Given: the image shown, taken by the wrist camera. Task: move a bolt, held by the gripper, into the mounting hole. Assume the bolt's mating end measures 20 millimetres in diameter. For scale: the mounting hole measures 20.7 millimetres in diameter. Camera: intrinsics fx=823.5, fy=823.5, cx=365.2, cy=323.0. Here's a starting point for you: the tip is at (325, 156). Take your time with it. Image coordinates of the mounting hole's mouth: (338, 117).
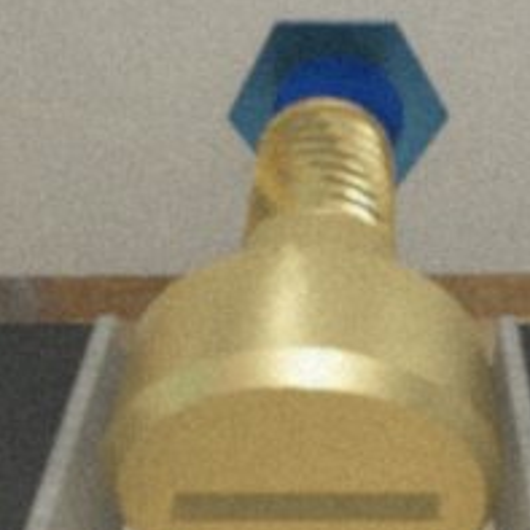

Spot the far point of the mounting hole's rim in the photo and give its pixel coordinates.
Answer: (335, 173)

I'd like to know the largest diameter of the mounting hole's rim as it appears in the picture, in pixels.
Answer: 132 px

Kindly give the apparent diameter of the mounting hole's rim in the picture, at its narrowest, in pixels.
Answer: 117 px

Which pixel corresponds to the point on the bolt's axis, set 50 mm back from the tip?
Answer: (308, 421)

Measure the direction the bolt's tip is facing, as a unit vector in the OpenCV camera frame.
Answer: [0.00, -0.69, 0.72]

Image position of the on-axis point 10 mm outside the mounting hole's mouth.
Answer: (337, 153)

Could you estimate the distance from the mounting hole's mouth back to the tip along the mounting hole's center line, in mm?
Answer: 11.9 mm

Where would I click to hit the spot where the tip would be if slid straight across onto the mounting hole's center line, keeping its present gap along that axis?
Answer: (337, 160)

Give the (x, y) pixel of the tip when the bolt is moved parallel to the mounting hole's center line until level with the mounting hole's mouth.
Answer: (327, 114)

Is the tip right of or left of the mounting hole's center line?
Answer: Left

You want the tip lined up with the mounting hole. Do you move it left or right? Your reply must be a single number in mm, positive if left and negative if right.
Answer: -1.7

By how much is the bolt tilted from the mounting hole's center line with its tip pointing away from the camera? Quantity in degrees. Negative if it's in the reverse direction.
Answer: +1

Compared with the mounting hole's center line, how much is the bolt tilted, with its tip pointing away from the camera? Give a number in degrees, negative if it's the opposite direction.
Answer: +1

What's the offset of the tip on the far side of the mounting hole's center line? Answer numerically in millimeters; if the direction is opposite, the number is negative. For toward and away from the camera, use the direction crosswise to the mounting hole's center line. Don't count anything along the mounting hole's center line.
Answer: -0.6
